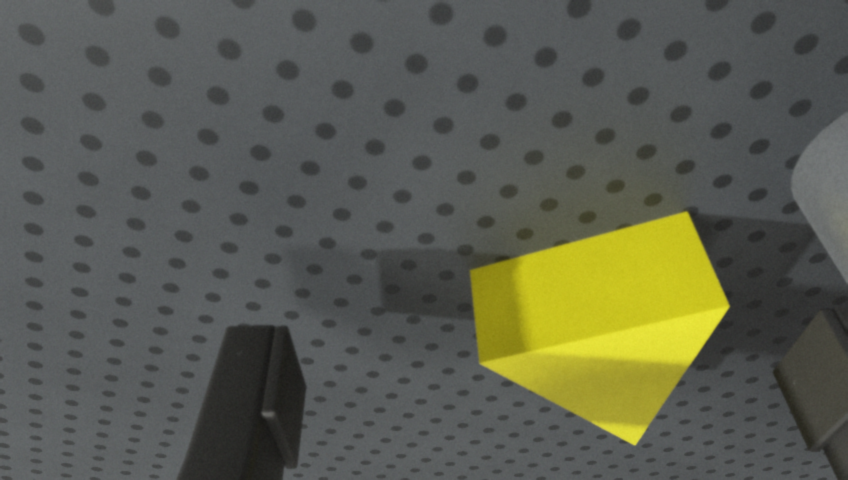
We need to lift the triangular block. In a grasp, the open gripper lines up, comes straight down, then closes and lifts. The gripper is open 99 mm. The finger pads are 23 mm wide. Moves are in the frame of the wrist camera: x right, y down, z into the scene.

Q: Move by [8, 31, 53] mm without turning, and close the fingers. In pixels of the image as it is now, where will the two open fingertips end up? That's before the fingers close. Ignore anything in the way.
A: [364, 430] and [711, 419]

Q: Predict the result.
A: The fingers miss it, and close on air.
